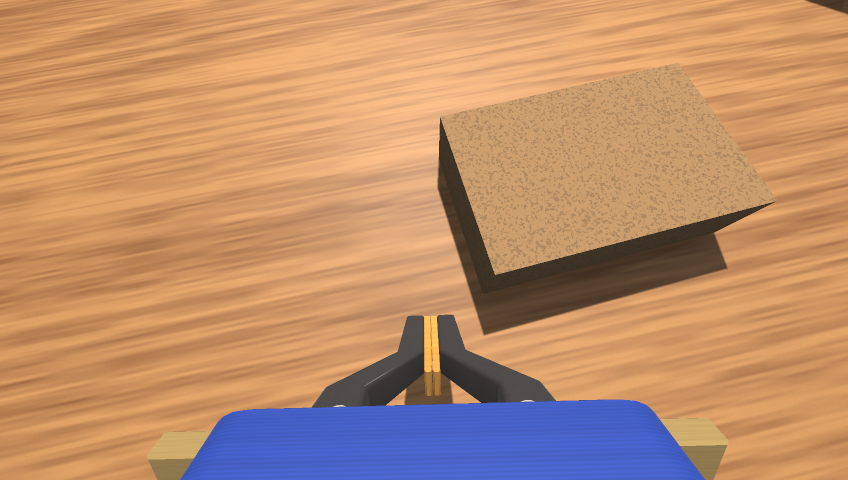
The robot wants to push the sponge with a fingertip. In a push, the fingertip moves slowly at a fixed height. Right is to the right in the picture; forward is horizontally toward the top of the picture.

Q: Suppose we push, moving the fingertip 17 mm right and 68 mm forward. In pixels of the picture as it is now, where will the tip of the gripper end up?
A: (472, 154)

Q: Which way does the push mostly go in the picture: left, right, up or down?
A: up

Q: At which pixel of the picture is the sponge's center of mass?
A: (582, 176)

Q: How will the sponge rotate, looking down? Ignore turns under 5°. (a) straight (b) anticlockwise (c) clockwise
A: c
